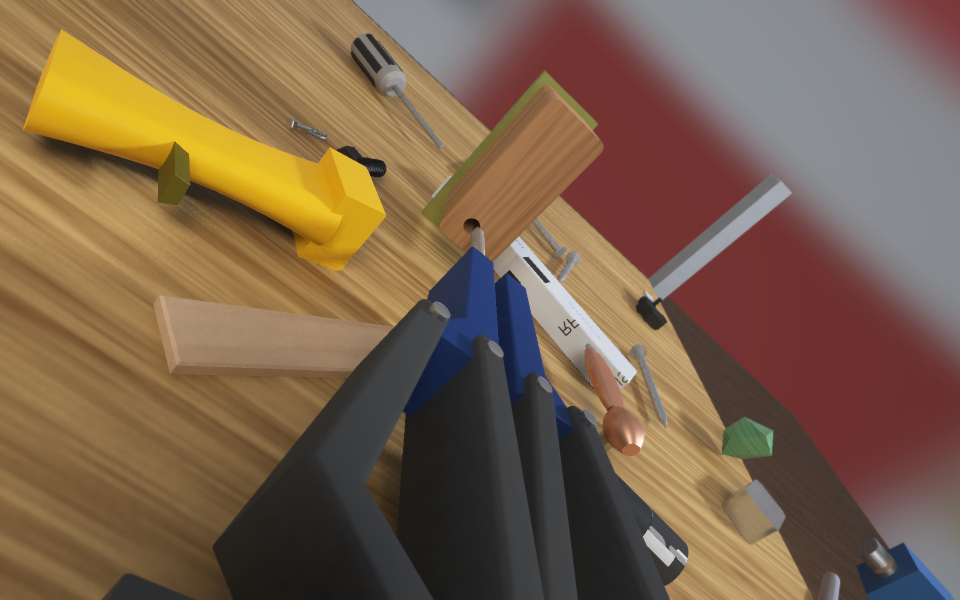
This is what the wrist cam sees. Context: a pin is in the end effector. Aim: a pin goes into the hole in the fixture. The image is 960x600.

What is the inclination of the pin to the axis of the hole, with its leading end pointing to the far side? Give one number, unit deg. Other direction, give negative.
-2

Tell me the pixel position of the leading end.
(477, 227)

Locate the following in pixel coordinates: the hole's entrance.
(471, 226)

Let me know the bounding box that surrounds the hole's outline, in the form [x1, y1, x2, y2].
[463, 218, 480, 234]

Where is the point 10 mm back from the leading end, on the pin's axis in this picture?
(477, 237)

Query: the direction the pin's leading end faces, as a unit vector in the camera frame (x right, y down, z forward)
[-0.01, -0.51, 0.86]

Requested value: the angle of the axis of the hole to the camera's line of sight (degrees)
20

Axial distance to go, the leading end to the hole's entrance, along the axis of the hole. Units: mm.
2 mm

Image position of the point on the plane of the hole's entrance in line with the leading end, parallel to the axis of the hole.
(477, 225)
